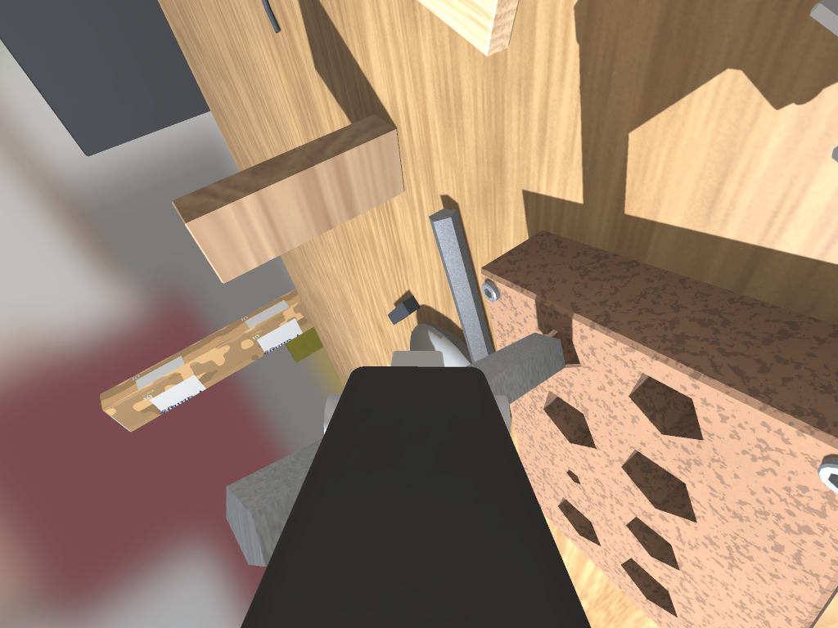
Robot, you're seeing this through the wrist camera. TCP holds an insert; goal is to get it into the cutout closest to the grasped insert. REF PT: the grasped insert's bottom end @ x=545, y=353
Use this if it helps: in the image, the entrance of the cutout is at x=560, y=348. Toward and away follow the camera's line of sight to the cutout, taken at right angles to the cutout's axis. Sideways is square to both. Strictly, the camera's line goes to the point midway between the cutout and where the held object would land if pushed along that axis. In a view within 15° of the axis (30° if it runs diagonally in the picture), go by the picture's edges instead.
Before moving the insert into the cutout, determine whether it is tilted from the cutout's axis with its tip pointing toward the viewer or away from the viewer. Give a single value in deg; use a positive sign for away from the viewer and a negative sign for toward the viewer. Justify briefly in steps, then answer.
If it were straight, the insert would be seen about 62° from end-on
It's seen about 34° from end-on
Its tail end leans 62 - 34 = 28° toward the viewer, so its tip points away from the viewer
Final answer: 28
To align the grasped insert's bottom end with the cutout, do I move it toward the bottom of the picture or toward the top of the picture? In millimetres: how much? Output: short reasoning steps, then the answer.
Tip at x=545, y=353, cutout at x=560, y=348
Gap along the axis ≈ 4.9 mm
Pushed straight in, it lands at x=558, y=344
Its miss has a component of 4.7 px toward the top of the picture
Scale that way ≈ 3.8 px/mm
Offset = 4.7 / 3.8 = 1.2 mm
Final answer: down, 1.2 mm
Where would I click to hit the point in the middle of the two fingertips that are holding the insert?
x=417, y=418
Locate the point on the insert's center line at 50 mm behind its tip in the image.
x=414, y=430
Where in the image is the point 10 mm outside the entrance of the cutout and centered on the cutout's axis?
x=533, y=368
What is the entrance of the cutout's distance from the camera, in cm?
12.6 cm
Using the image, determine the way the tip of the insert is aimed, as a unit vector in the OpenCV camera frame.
[0.69, -0.23, 0.68]
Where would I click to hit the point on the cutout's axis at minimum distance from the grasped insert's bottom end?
x=547, y=358
